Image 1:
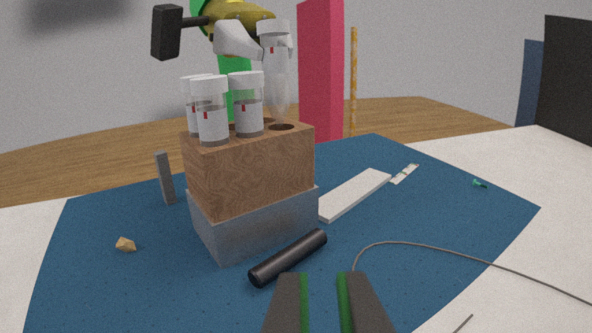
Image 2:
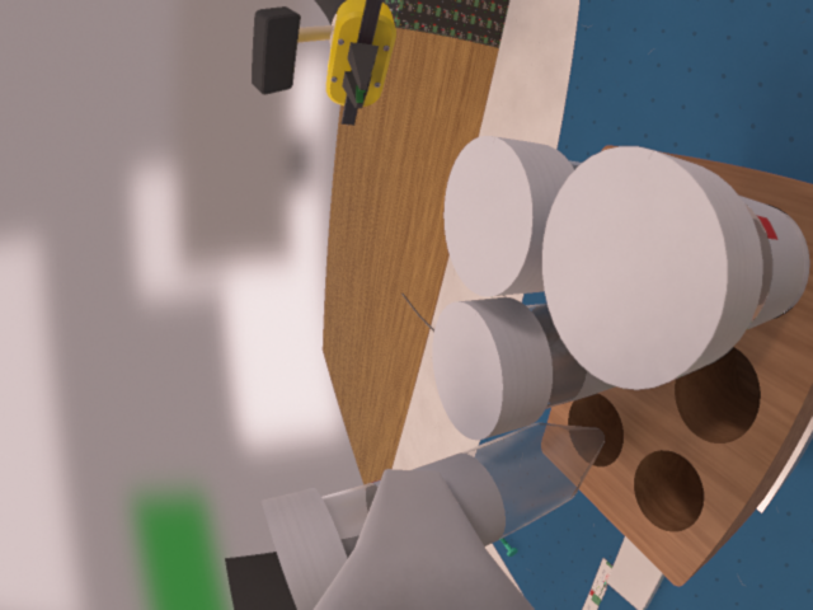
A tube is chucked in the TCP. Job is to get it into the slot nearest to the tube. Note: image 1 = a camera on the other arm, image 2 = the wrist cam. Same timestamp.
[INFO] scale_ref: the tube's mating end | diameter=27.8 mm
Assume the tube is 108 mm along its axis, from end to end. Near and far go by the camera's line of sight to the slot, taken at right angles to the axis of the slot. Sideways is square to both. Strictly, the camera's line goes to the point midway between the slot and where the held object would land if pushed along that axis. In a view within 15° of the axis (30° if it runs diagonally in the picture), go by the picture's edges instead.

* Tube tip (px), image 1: (279, 124)
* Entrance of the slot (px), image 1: (281, 126)
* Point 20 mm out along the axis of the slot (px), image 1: (280, 108)
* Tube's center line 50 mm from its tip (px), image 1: (276, 77)
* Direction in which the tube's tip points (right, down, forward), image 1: [0.06, 0.95, 0.32]
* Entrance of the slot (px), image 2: (594, 429)
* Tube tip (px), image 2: (597, 437)
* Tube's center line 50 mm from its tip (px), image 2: (484, 493)
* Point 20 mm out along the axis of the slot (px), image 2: (553, 445)
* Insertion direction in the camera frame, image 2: [0.93, -0.09, 0.36]
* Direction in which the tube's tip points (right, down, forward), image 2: [0.89, -0.14, 0.43]
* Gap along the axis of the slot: 1.6 mm
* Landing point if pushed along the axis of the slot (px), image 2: (600, 435)
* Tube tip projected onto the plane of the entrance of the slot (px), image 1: (279, 126)
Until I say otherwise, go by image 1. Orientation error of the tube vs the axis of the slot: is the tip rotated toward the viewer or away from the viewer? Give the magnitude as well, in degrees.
Toward, 5 degrees
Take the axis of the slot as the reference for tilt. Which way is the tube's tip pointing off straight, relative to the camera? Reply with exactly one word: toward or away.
toward
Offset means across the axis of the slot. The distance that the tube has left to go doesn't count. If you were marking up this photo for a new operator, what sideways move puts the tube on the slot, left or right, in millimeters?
Right, 1.6 mm
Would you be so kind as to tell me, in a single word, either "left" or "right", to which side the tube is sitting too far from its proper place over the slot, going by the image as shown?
left
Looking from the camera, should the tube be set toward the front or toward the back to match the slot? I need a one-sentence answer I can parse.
It should be set toward the front.
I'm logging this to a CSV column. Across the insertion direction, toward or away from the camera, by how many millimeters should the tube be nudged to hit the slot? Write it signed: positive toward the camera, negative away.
3.1
